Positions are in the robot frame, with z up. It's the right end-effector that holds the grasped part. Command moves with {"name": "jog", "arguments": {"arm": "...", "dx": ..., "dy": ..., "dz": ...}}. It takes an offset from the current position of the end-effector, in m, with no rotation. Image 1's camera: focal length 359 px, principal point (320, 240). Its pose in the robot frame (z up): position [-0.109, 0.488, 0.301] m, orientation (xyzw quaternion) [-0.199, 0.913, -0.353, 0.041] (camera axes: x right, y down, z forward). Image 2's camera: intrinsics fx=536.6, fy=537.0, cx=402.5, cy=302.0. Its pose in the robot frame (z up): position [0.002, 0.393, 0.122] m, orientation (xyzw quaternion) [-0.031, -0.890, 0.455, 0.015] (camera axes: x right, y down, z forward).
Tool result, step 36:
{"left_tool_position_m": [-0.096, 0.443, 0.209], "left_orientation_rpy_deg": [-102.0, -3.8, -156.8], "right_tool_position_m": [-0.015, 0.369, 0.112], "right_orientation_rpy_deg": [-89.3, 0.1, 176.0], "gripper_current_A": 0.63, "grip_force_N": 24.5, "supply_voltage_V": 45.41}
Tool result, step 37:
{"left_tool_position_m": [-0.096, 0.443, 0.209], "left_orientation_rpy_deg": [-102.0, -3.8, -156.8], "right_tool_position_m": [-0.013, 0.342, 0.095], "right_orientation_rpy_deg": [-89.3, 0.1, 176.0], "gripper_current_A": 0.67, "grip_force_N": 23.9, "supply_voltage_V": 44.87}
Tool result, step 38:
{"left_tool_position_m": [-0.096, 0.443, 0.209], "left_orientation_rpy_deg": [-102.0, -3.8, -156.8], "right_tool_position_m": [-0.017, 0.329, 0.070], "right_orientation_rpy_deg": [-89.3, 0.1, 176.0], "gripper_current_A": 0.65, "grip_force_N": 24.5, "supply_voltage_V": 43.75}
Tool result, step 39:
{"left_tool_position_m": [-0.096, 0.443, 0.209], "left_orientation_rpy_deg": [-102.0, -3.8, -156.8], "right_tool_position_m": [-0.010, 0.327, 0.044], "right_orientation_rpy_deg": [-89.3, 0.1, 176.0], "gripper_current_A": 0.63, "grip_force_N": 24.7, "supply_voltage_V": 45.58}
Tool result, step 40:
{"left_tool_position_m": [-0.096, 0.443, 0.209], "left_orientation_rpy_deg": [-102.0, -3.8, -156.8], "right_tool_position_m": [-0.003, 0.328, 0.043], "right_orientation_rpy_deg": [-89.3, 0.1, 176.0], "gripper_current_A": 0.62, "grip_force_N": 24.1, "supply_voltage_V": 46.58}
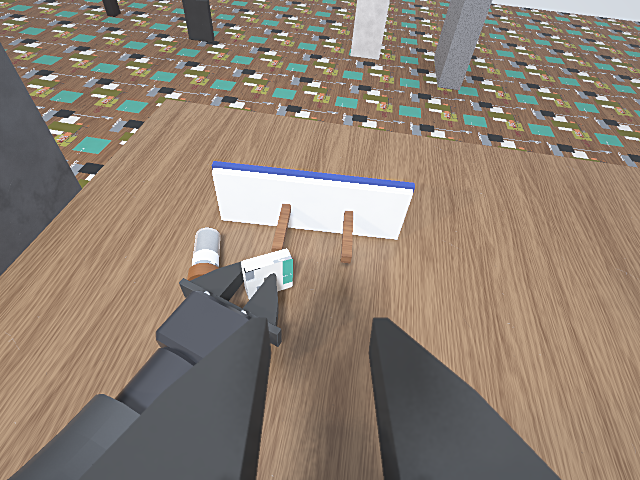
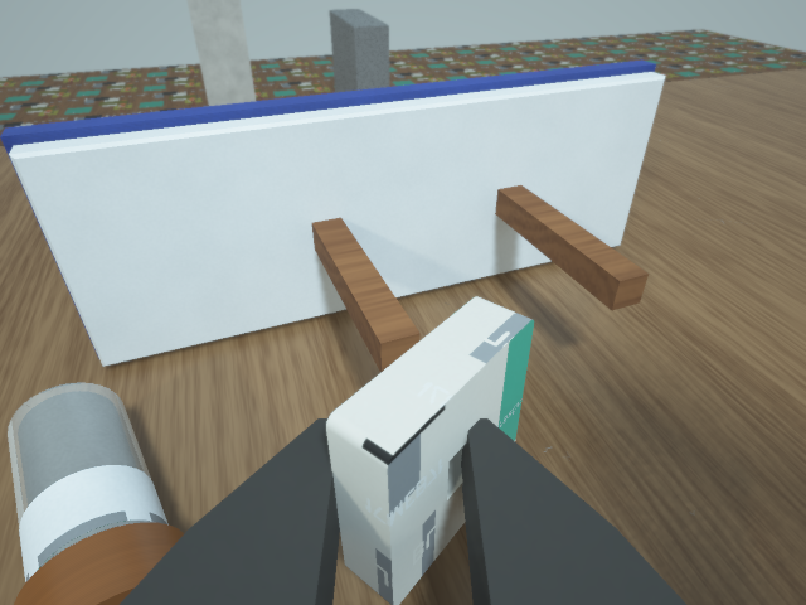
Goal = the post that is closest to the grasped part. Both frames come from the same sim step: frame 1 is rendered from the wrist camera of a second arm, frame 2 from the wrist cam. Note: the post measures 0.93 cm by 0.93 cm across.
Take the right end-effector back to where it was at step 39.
{"name": "jog", "arguments": {"arm": "right", "dx": -0.007, "dy": -0.001, "dz": 0.001}}

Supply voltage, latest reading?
46.58 V

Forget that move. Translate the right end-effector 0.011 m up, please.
{"name": "jog", "arguments": {"arm": "right", "dx": 0.000, "dy": 0.000, "dz": 0.011}}

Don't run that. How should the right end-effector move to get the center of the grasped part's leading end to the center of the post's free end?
{"name": "jog", "arguments": {"arm": "right", "dx": 0.001, "dy": -0.022, "dz": 0.000}}
